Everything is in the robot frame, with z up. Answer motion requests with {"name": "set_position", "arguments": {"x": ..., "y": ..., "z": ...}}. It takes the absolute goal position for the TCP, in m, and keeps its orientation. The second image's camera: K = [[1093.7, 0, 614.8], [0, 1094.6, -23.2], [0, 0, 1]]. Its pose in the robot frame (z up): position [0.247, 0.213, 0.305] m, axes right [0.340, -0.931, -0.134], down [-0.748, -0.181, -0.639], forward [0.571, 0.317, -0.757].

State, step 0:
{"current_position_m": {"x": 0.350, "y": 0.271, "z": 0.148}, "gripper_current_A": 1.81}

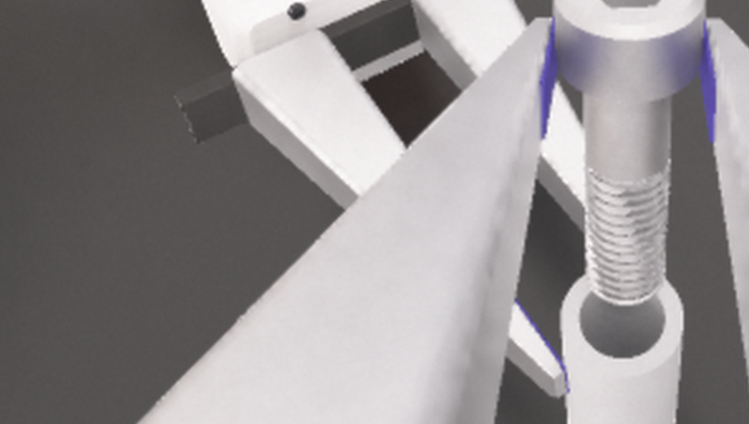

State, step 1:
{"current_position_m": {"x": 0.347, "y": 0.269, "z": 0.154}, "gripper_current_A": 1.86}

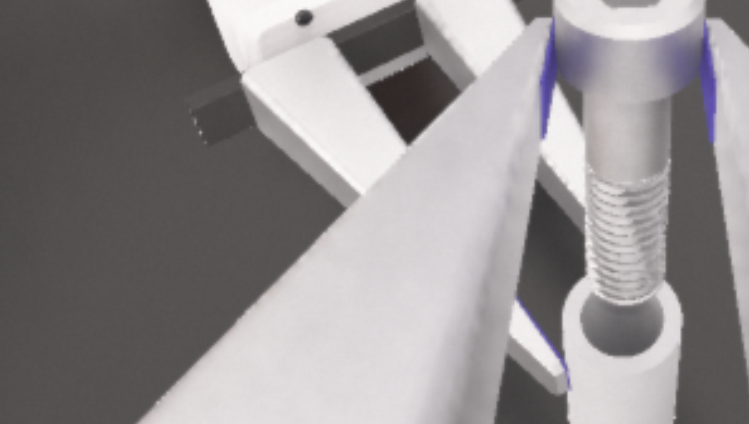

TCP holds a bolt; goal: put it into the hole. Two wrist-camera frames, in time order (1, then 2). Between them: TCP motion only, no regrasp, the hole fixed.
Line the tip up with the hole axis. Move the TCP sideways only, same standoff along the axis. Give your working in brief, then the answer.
Now at {"x": 0.347, "y": 0.269, "z": 0.154}
Move by {"x": -0.004, "y": -0.001, "z": 0.001}
x: 0.347 - 0.004 = 0.343
y: 0.269 - 0.001 = 0.268
z: 0.154 + 0.001 = 0.155
Final answer: {"name": "set_position", "arguments": {"x": 0.343, "y": 0.268, "z": 0.155}}

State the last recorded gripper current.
1.86 A

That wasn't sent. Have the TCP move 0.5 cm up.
{"name": "set_position", "arguments": {"x": 0.347, "y": 0.269, "z": 0.159}}
